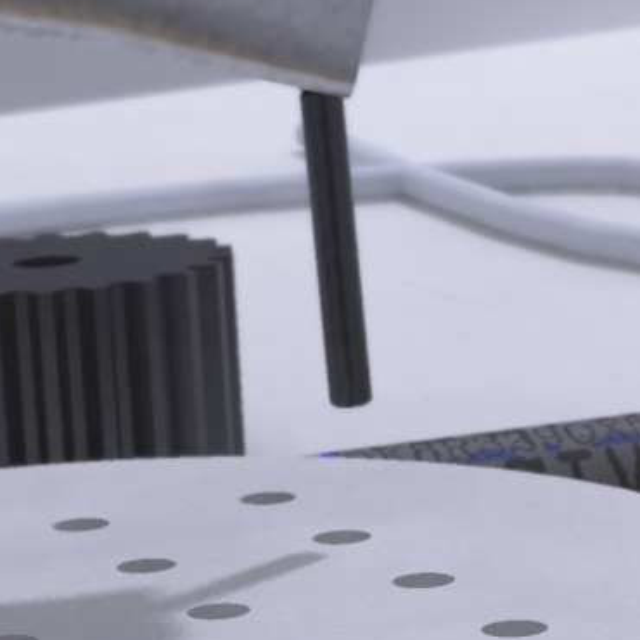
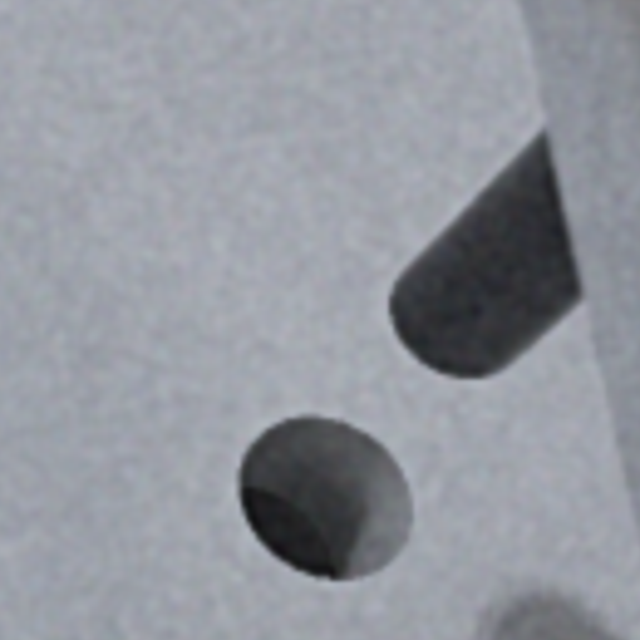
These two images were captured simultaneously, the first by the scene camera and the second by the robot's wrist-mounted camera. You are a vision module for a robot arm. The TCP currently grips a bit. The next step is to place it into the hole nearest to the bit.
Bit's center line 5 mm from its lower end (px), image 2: (521, 255)
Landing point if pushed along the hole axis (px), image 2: (316, 449)
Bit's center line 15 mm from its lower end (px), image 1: (333, 217)
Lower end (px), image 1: (351, 404)
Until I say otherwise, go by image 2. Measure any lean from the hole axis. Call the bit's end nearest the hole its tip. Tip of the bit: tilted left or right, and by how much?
Right by 2°
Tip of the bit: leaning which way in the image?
Right
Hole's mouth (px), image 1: (341, 537)
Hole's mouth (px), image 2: (325, 497)
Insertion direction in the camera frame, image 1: [0.07, 0.97, 0.23]
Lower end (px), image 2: (454, 319)
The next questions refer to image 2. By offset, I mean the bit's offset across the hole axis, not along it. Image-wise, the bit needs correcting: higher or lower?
Lower
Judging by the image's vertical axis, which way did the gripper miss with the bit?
Up
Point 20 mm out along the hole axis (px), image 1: (328, 290)
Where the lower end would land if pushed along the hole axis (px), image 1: (358, 535)
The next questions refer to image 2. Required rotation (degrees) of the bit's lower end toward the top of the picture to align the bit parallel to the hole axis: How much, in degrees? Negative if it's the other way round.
-2
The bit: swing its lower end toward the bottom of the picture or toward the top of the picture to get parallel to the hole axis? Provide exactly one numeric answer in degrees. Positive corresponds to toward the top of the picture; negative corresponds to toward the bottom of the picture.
-2
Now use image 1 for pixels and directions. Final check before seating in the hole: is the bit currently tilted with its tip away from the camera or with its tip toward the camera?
It is tilted with its tip 2° toward the camera.
